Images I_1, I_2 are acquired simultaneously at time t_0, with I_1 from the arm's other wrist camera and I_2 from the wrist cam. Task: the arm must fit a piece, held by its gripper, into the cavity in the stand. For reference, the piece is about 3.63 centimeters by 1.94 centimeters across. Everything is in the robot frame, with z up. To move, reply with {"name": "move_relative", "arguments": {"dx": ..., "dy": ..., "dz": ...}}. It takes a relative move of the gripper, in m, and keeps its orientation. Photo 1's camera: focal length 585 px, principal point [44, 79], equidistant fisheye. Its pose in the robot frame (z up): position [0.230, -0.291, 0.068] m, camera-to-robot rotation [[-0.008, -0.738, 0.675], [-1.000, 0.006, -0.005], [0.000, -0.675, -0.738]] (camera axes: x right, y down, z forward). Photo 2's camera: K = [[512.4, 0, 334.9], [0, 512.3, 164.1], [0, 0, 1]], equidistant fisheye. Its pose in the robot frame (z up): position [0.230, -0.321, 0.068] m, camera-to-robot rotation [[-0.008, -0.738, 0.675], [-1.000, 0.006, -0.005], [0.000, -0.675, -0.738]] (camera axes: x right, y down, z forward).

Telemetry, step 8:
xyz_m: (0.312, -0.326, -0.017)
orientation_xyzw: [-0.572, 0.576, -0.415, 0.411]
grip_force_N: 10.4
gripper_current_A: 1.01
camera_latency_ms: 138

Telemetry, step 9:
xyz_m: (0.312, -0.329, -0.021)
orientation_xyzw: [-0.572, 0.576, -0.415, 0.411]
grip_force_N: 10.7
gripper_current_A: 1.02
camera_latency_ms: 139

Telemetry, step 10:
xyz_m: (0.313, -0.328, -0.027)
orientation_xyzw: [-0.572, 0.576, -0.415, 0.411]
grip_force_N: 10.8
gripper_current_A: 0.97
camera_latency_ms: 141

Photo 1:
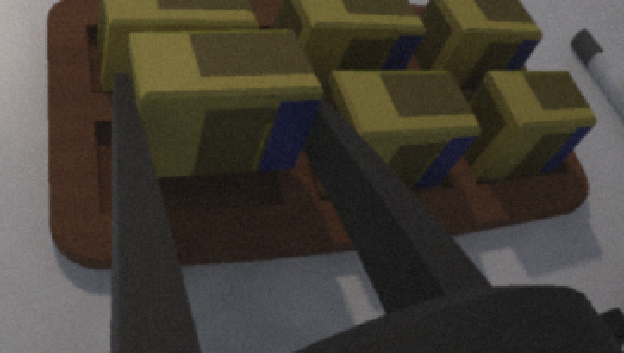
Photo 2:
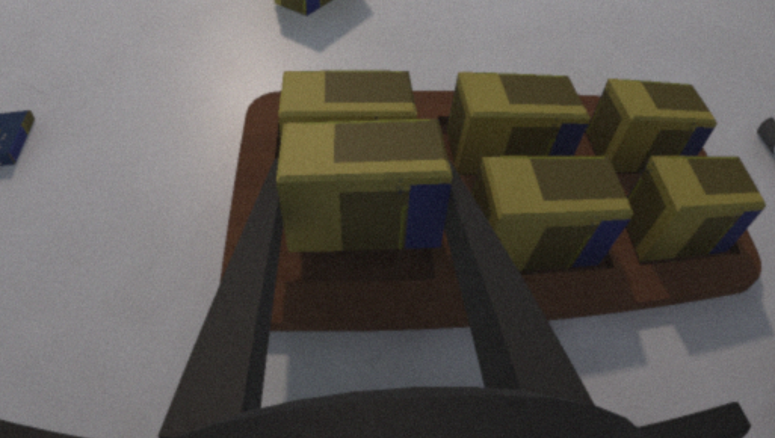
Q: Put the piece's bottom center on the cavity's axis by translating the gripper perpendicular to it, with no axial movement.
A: {"name": "move_relative", "arguments": {"dx": -0.001, "dy": 0.004, "dz": 0.000}}
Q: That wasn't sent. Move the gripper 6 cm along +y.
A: {"name": "move_relative", "arguments": {"dx": 0.000, "dy": 0.060, "dz": 0.000}}
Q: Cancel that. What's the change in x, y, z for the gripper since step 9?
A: (0.001, 0.001, -0.006)
